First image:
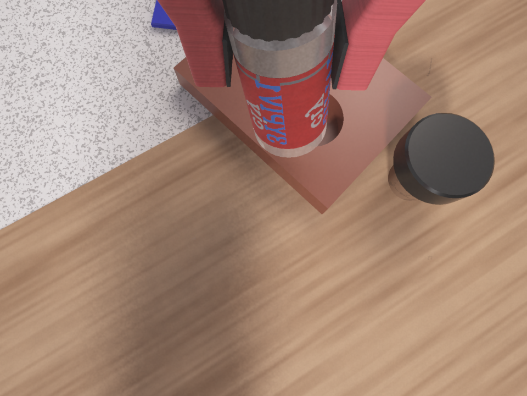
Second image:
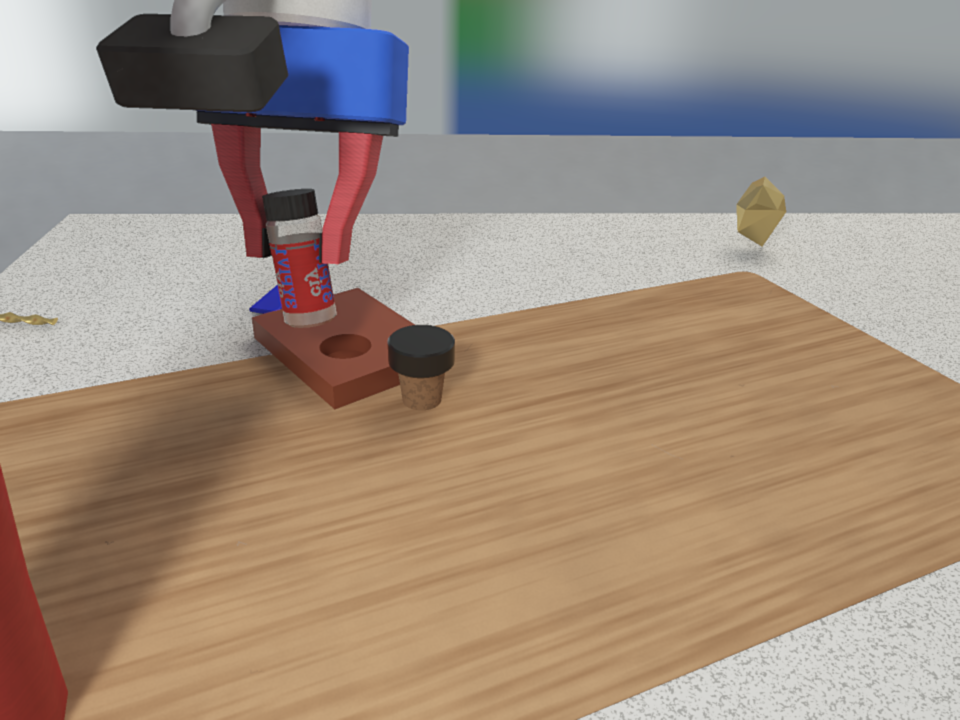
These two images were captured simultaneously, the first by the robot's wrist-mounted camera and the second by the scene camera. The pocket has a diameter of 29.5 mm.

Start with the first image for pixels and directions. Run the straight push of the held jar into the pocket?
Not yet. Tilt the held jar's top 10.0 degrees to the right and 5.8 degrees nearer to the camera, pivoting on its lower end. Shift the held jar 0.76 cm to the right and 1.92 cm further from the camera. Then push it straight in.
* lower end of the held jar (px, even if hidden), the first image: (290, 128)
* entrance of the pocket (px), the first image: (312, 116)
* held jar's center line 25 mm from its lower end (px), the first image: (286, 85)
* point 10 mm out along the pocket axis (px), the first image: (315, 106)
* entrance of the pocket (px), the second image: (345, 345)
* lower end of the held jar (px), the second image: (311, 320)
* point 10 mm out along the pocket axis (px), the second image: (344, 330)
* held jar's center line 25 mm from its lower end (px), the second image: (303, 275)
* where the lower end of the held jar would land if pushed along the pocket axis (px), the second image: (314, 358)
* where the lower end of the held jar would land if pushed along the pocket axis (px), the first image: (285, 149)
